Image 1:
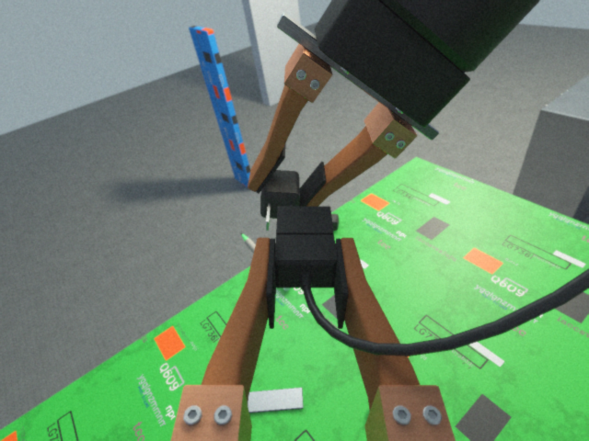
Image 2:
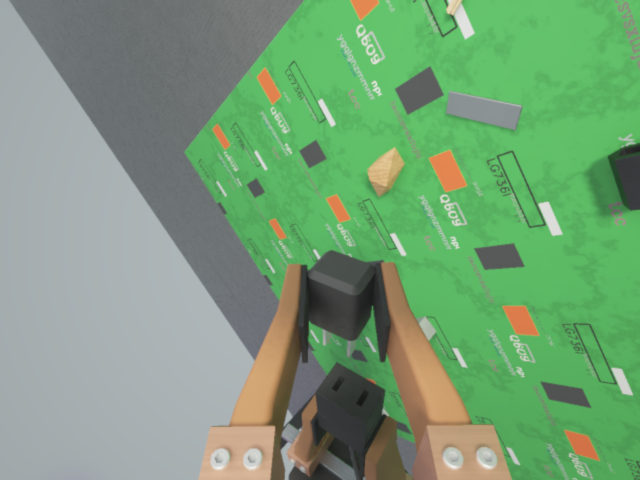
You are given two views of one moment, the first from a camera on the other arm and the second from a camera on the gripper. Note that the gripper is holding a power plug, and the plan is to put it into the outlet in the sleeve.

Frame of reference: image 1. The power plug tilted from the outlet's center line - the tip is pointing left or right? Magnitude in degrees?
0°
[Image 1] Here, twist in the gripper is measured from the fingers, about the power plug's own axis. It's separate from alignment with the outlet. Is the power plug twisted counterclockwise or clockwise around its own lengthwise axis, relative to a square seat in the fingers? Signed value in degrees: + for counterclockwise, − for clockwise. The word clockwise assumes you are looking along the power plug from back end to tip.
-30
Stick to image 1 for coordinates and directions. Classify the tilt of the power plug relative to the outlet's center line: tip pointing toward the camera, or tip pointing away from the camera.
toward
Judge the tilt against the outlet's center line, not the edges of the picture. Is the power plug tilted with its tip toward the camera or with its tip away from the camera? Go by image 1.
It's tilted 4° with its tip toward the camera.
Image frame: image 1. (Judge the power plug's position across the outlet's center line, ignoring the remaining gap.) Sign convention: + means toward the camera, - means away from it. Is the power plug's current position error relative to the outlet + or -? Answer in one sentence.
The error is -.
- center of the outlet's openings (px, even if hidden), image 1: (303, 219)
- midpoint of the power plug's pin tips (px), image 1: (278, 227)
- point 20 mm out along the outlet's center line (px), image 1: (303, 196)
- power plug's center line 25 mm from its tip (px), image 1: (280, 202)
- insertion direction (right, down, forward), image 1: [0.00, 0.65, -0.76]
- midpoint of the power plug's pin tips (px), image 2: (339, 346)
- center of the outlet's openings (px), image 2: (350, 390)
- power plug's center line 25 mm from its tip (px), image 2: (340, 310)
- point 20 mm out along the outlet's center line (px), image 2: (350, 367)
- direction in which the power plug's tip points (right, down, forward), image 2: [0.01, 0.79, 0.61]
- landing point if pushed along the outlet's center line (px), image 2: (339, 355)
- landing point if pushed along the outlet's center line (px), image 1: (278, 237)
